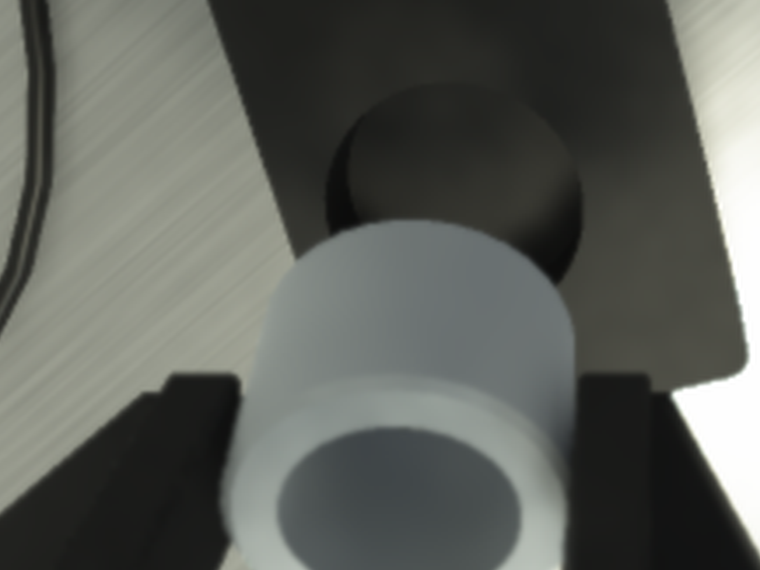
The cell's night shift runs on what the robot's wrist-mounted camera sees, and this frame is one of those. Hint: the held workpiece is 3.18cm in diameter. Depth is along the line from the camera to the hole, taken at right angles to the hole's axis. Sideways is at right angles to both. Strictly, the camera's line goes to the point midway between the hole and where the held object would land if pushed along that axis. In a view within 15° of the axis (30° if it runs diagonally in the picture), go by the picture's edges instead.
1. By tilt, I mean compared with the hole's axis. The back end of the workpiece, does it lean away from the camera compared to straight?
Yes
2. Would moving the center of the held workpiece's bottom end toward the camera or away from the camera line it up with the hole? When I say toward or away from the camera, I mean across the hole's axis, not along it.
Toward
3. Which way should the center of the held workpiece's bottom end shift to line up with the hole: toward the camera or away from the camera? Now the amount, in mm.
Toward, 5 mm
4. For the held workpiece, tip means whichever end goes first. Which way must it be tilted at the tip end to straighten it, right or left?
right
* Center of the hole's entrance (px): (454, 209)
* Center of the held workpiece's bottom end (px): (420, 349)
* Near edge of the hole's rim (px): (505, 93)
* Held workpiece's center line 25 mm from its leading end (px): (400, 518)
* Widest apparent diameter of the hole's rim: 261 px
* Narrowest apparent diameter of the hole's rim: 246 px
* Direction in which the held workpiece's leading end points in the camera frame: [-0.07, -0.59, 0.81]
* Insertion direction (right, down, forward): [-0.02, -0.31, 0.95]
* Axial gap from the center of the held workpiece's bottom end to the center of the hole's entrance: 36 mm
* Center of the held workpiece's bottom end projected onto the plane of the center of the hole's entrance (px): (460, 251)
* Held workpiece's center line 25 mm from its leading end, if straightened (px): (380, 446)
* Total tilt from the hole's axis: 18 degrees
